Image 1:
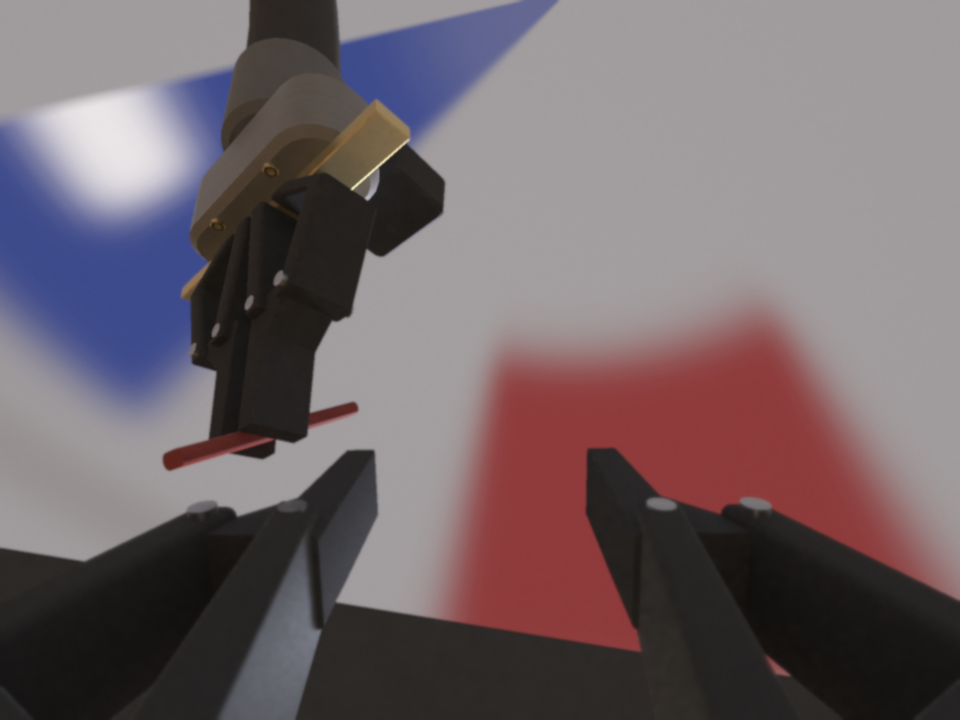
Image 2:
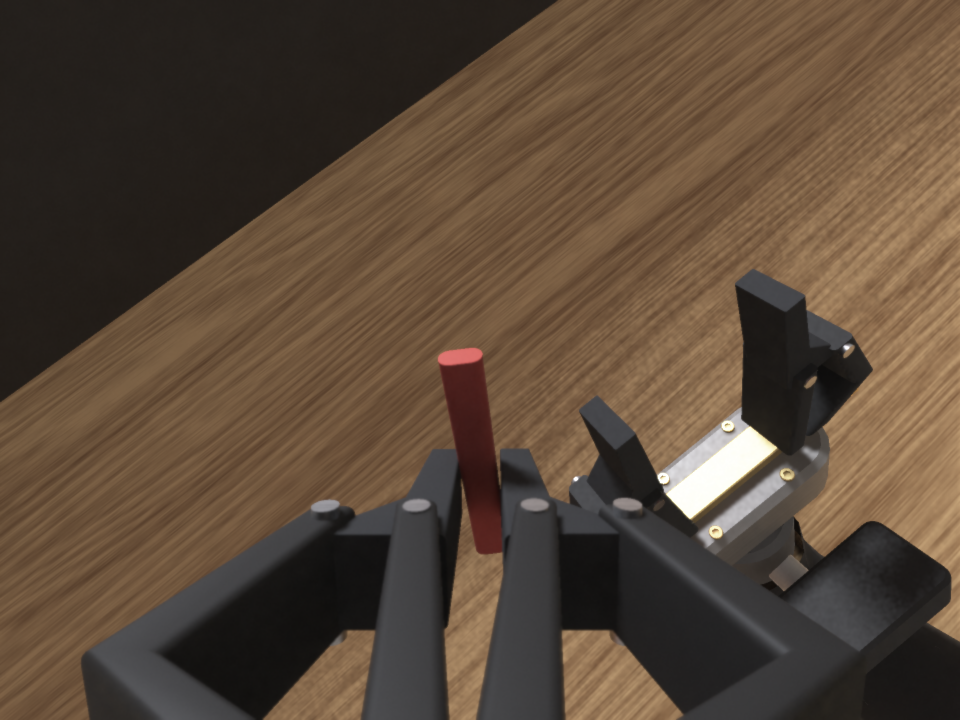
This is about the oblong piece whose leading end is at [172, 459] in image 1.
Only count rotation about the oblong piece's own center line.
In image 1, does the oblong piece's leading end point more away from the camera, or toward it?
toward
